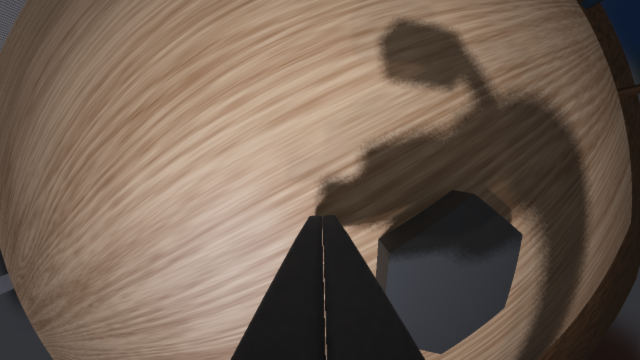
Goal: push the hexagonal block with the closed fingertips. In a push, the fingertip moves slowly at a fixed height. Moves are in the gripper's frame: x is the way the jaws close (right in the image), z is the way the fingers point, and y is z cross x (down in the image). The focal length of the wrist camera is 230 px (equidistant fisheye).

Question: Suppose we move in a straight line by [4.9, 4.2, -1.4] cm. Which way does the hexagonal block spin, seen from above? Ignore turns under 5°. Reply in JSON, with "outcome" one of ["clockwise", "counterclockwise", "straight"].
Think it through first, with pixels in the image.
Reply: The push goes from [322, 223] to [420, 299].
In the image, it goes mostly right.
The center of mass is at [451, 280]. Projected to the push's height, it's at [447, 275].
The push's line passes below the center of mass.
Pushing right, below the center of mass, turns it counterclockwise.
Answer: {"outcome": "counterclockwise"}
